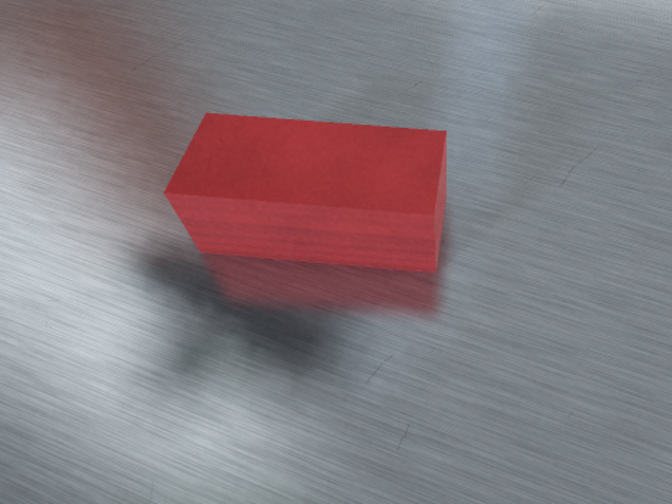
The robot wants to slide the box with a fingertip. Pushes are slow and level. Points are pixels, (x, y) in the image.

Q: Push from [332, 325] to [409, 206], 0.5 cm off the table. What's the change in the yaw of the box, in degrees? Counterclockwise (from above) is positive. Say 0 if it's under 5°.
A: 44
